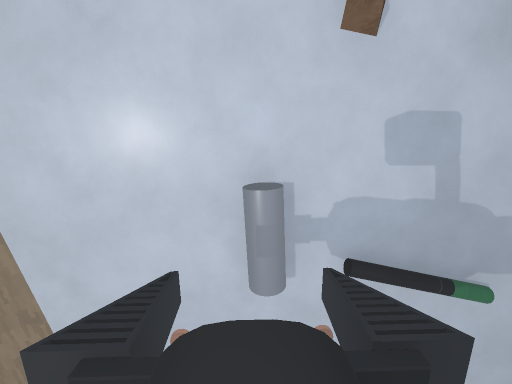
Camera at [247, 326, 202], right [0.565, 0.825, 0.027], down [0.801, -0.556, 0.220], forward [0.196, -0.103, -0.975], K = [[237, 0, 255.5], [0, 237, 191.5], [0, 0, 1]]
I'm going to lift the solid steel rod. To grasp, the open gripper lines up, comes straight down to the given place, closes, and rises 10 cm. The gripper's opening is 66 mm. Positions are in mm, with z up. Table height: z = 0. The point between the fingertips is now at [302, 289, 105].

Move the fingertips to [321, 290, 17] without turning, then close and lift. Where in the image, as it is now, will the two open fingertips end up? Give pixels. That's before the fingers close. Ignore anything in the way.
[225, 238] and [303, 237]

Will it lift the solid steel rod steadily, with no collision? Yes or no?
Yes

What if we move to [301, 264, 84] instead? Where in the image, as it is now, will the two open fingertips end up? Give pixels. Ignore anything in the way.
[154, 286] and [272, 283]

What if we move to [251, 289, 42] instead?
[159, 175] and [256, 174]
